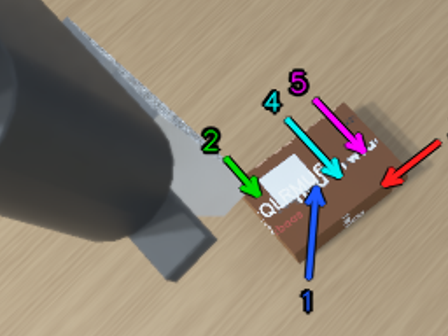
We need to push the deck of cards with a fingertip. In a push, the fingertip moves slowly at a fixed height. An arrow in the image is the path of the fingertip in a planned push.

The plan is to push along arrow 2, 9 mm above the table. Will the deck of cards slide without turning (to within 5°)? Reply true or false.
false
